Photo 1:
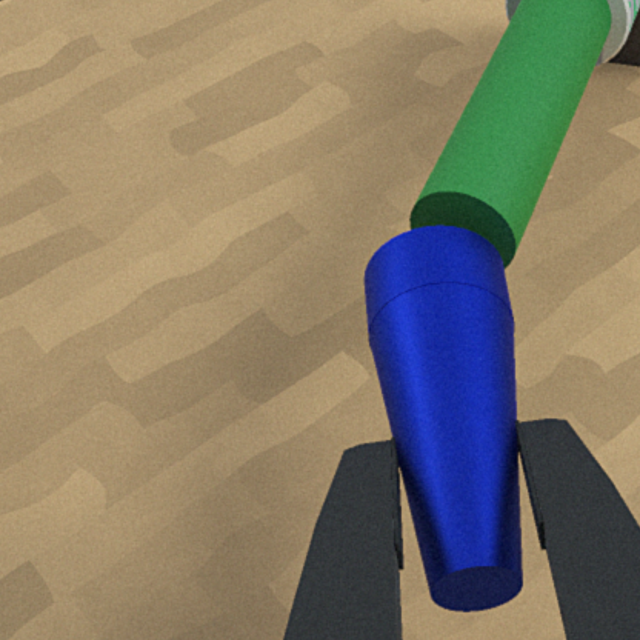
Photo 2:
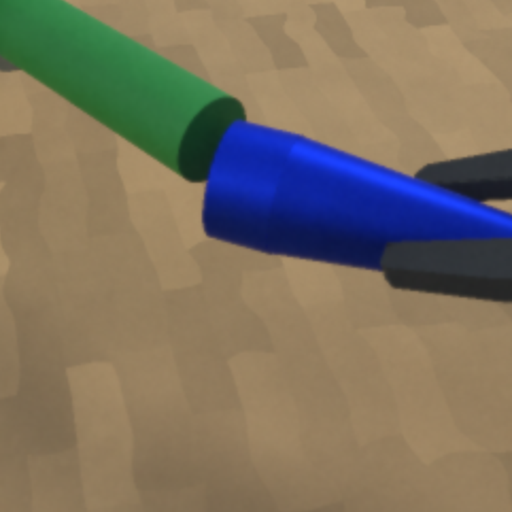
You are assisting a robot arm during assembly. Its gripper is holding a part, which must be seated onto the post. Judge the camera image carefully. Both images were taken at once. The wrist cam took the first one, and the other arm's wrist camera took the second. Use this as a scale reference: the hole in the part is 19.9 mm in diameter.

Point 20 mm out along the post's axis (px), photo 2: x=288, y=187
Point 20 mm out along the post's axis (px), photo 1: x=421, y=323
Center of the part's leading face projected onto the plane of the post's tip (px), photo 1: x=447, y=250
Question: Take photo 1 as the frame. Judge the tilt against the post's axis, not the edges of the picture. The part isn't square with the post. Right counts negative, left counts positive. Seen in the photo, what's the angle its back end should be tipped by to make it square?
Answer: 23.0°
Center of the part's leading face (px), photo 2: x=224, y=178
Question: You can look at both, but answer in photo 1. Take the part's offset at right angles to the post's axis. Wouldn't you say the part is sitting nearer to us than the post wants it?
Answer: No
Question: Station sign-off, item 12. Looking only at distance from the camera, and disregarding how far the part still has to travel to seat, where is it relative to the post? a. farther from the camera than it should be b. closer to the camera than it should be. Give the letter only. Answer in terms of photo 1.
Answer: a
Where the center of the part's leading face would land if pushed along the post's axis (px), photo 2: x=200, y=163
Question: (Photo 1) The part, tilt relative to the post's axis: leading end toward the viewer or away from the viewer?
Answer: Away
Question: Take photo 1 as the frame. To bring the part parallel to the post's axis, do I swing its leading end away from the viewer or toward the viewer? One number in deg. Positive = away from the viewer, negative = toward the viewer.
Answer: -9.8
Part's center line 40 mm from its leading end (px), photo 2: x=433, y=234
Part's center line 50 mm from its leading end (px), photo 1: x=469, y=538
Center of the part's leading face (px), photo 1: x=434, y=277
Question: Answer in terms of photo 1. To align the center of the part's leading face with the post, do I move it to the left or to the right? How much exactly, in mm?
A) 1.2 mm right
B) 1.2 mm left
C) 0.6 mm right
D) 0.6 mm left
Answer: A
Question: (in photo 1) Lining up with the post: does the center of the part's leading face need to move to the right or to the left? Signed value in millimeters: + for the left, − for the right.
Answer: -1.2
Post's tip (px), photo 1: x=462, y=235
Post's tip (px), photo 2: x=212, y=140
